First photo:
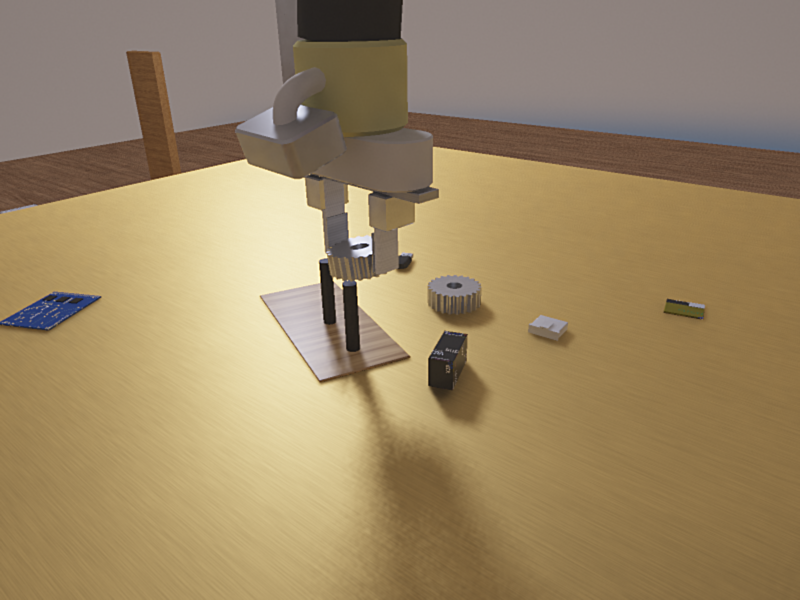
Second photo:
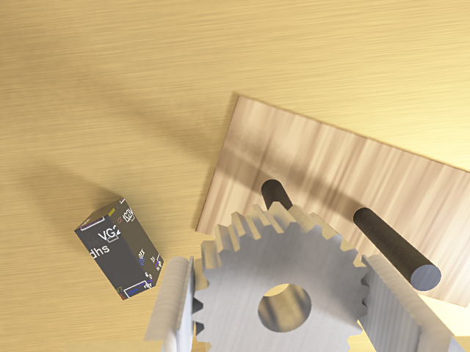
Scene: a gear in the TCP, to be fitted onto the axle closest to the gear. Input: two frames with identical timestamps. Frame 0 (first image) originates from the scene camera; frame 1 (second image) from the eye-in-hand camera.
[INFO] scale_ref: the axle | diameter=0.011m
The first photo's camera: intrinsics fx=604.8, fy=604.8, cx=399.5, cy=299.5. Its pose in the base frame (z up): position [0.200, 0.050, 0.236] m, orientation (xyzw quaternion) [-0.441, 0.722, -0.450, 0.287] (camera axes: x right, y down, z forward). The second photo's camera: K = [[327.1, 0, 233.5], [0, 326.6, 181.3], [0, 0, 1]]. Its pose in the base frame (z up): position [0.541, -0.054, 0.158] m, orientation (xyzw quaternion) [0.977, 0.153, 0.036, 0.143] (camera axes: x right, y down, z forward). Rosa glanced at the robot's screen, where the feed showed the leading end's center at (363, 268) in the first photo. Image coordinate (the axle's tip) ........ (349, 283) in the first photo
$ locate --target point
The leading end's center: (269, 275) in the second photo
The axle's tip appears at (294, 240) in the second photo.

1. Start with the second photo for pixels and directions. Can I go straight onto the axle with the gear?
Not yet. Swing the gear's back end 7° to the left, pivoting on its leading end. Move the gear 11.1 mm to the right and 2.1 mm nearer to the camera. Then guide it straight on.
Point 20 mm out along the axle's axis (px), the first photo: (348, 257)
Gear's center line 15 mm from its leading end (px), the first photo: (360, 248)
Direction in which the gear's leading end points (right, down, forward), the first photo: [0.13, 0.91, 0.40]
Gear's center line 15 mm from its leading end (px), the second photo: (283, 304)
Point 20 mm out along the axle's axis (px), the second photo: (308, 272)
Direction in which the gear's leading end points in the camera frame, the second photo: [-0.13, -0.23, 0.96]
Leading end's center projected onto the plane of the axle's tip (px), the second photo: (264, 254)
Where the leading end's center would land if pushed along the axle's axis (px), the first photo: (364, 284)
